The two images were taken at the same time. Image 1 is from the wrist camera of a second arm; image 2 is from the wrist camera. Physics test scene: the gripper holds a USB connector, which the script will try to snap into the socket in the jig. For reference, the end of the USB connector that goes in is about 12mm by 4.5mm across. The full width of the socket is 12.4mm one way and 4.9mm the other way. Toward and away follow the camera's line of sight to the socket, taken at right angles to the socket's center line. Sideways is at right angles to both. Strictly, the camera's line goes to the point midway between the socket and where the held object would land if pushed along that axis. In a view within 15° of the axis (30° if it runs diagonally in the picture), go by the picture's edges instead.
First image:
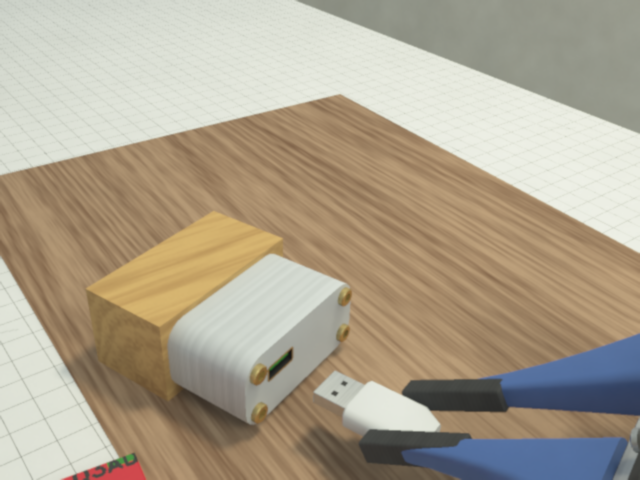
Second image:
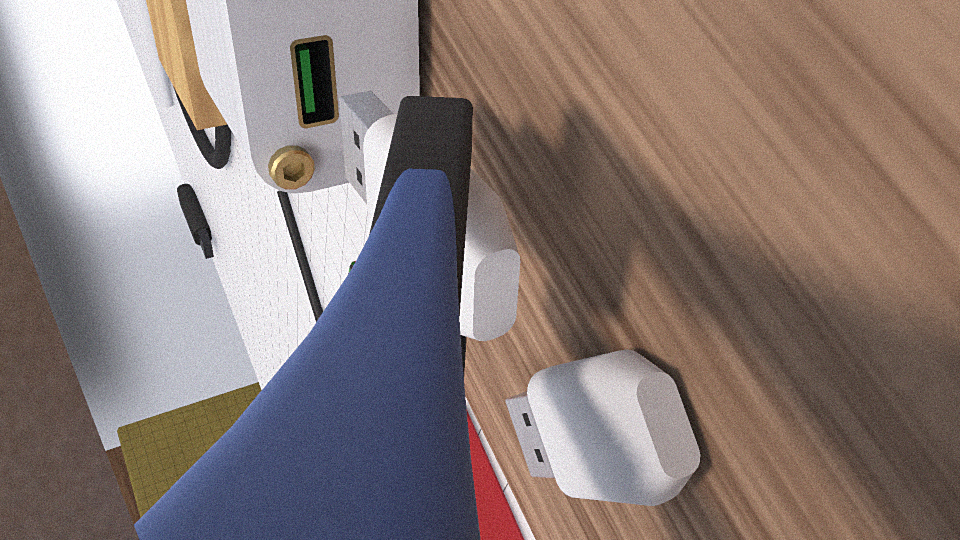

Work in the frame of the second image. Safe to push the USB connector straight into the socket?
Yes. It's lined up and straight, so guide it straight in.
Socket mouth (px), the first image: (280, 364)
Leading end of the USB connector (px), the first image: (323, 386)
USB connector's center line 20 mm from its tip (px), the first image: (379, 414)
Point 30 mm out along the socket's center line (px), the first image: (360, 403)
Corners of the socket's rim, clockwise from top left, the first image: (268, 368), (292, 347), (292, 359), (268, 380)
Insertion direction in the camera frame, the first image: [-0.82, -0.32, 0.47]
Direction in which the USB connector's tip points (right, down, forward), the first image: [-0.82, -0.32, 0.47]
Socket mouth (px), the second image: (315, 83)
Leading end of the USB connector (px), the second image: (358, 134)
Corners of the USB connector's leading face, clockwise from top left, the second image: (338, 95), (371, 89), (376, 170), (345, 178)
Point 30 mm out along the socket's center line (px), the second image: (398, 181)
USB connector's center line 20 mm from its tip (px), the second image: (423, 211)
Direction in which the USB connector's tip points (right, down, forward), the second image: [-0.48, -0.55, 0.68]
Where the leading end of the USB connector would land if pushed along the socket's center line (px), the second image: (315, 84)
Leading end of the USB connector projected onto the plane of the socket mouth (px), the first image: (280, 364)
